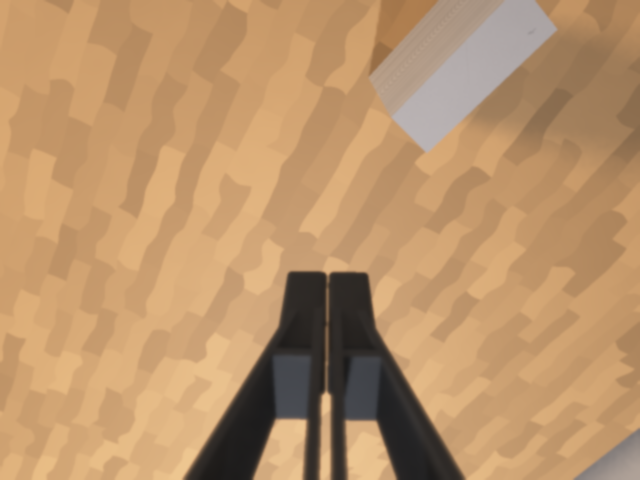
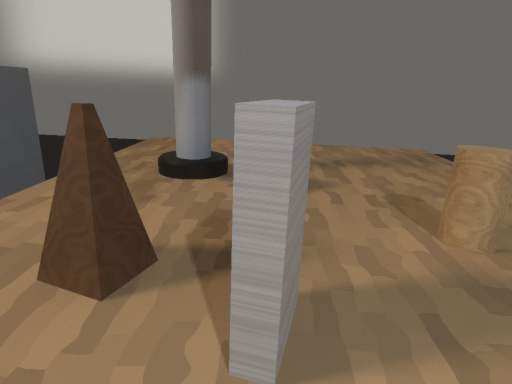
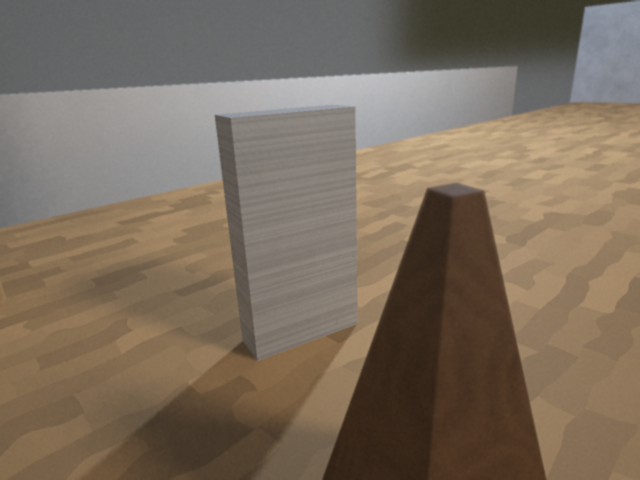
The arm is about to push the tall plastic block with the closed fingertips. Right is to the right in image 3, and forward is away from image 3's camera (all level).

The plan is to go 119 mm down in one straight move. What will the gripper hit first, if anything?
Nothing
